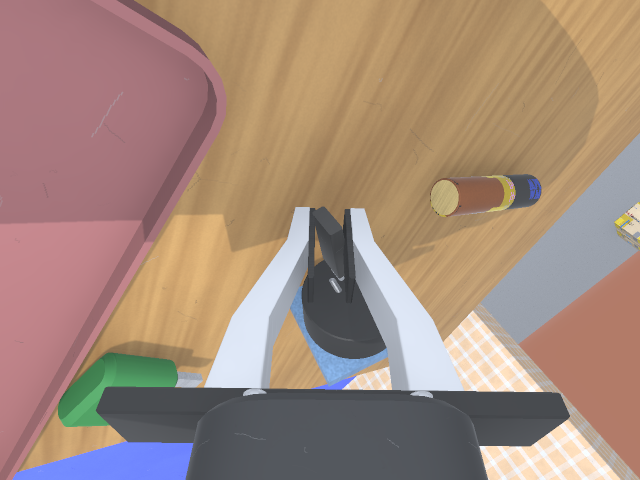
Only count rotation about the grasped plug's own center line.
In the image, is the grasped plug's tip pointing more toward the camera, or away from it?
Away

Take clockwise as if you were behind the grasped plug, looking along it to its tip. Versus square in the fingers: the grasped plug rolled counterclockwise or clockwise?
Counterclockwise
